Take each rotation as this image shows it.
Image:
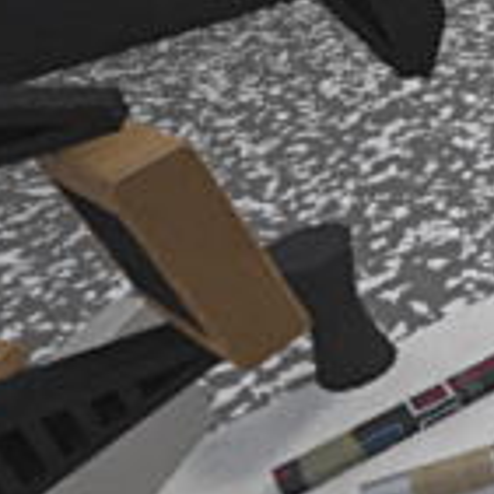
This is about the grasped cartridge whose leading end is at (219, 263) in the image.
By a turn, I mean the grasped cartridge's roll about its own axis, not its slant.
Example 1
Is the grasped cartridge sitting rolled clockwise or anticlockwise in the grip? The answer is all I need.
Anticlockwise
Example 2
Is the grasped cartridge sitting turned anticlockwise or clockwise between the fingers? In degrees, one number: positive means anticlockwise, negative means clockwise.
6
